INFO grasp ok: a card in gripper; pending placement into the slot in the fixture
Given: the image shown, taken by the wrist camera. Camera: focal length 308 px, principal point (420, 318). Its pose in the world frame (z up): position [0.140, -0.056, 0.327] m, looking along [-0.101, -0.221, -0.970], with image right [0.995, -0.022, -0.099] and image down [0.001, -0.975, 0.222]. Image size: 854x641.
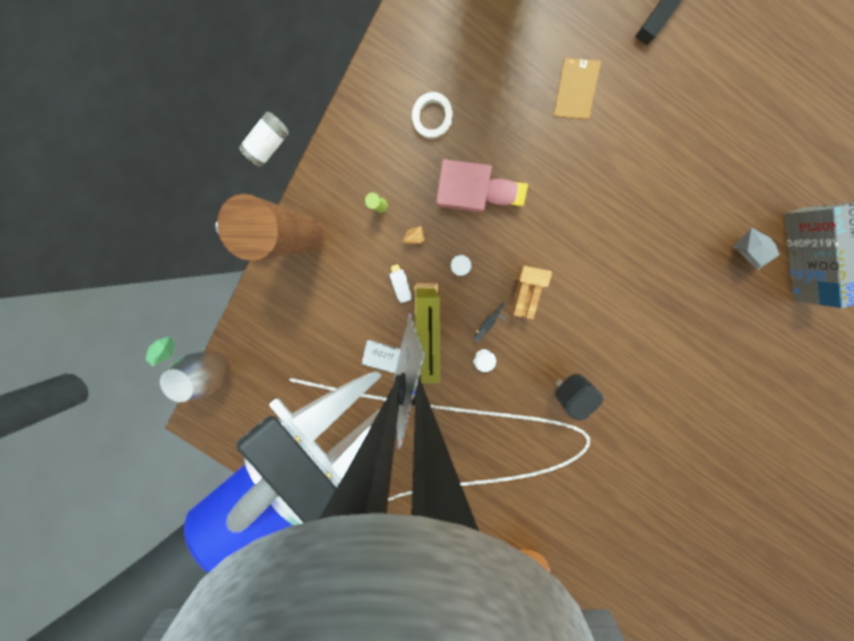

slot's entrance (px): (430, 341)
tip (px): (401, 346)
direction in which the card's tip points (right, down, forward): [-0.11, -0.25, 0.96]

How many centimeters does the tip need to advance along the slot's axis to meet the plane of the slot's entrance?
Hard to tell from this far: about 0.00 to 1.40 cm. A closer look would settle it.
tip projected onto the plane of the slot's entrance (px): (401, 345)
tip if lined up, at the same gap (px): (430, 342)

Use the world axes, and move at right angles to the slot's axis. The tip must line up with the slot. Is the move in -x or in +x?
+x

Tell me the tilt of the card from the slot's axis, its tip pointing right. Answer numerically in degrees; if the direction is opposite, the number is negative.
-5.7

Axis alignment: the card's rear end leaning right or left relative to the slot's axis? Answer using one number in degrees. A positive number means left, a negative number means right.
-5.7

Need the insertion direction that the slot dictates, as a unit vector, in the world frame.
[-0.11, 0.00, -0.99]

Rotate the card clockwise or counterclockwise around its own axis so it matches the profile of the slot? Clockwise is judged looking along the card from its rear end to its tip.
counterclockwise

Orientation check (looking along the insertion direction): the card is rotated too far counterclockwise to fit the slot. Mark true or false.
False

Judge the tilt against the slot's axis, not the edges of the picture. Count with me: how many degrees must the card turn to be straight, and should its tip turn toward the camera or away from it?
1.9 degrees, away from the camera.

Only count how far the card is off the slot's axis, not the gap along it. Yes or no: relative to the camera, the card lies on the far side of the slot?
Yes

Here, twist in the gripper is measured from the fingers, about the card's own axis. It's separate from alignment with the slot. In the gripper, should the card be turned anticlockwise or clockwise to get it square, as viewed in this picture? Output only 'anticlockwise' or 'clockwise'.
anticlockwise

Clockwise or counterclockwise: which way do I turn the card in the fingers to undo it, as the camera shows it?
counterclockwise

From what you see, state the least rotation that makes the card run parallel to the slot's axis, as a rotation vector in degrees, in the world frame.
[-2, -6, 0]

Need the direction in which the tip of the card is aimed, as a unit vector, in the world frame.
[-0.21, 0.03, -0.98]
